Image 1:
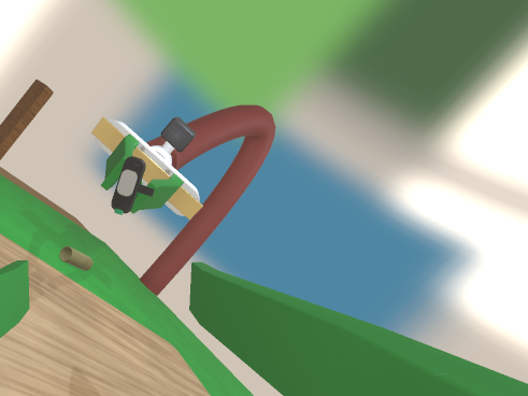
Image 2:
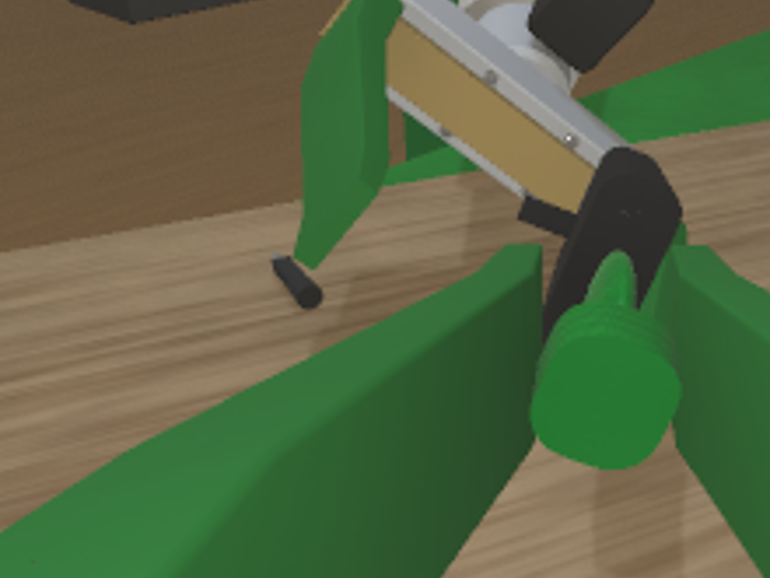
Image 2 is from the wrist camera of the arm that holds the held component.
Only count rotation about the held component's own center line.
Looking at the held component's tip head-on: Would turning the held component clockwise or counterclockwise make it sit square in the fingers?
Clockwise

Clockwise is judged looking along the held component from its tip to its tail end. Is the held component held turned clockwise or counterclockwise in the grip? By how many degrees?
22 degrees counterclockwise

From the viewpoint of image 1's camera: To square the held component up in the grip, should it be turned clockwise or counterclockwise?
Clockwise

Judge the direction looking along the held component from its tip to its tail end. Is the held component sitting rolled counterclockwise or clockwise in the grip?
Counterclockwise
